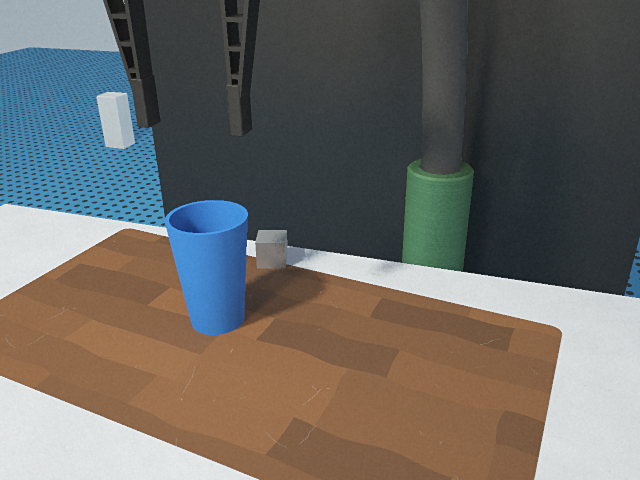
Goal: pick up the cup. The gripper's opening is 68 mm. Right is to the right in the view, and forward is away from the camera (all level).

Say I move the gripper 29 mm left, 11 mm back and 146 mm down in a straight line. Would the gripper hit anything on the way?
Yes
